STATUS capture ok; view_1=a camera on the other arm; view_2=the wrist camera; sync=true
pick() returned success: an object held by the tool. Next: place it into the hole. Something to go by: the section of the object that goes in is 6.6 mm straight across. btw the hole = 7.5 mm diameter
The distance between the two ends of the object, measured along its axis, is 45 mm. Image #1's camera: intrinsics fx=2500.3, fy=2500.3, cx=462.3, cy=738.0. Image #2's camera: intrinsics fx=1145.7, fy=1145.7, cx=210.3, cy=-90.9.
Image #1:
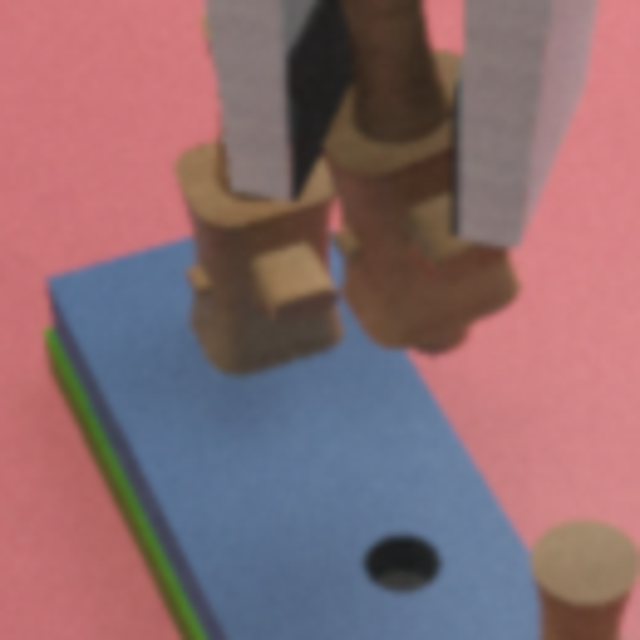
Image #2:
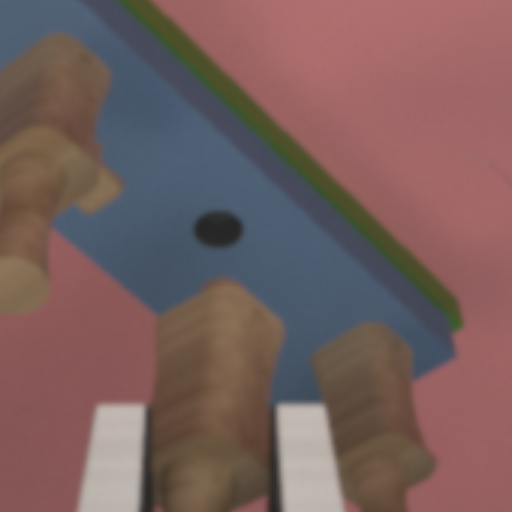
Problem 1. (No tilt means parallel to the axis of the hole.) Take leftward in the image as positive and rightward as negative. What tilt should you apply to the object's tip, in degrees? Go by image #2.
6.5°
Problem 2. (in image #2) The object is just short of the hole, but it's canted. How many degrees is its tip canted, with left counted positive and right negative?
-6.5°
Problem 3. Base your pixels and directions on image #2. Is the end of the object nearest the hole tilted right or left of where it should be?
right
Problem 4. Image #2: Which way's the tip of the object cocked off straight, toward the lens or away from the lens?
Toward
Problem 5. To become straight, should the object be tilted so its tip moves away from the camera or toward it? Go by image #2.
It should be tilted so its tip moves away from the camera.
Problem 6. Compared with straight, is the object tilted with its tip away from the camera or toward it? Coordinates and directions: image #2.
It's tilted with its tip toward the camera.
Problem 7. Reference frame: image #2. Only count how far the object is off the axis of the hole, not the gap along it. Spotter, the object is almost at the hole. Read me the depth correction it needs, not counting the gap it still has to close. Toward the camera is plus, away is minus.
-9.7 mm
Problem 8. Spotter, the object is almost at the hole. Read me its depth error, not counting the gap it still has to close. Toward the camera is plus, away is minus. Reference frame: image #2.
+9.7 mm
